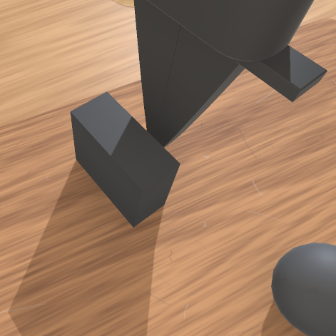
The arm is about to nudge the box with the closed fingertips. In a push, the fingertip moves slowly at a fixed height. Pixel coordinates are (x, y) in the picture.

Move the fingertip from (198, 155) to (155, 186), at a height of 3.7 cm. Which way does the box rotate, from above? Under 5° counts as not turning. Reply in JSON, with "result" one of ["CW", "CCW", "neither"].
{"result": "CW"}
